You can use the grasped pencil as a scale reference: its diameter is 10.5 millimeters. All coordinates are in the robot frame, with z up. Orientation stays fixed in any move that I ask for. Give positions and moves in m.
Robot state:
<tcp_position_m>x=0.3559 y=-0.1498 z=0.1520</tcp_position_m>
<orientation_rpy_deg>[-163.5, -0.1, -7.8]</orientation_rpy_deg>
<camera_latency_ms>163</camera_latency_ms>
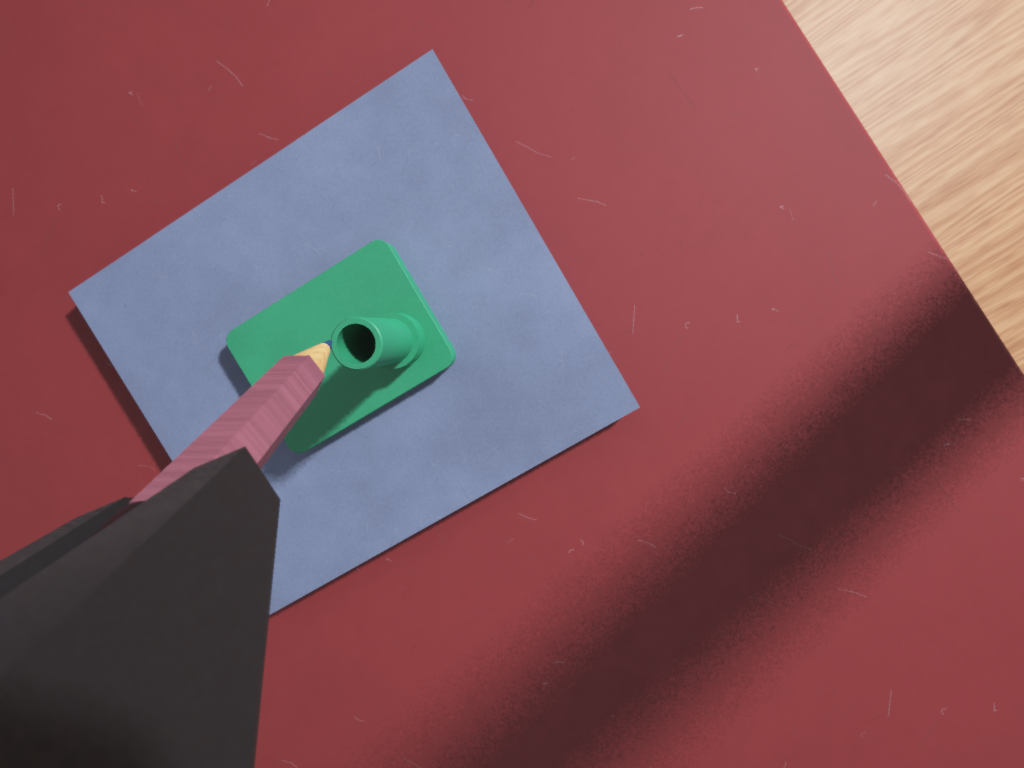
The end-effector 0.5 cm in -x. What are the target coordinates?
x=0.3509 y=-0.1498 z=0.1520
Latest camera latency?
163 ms
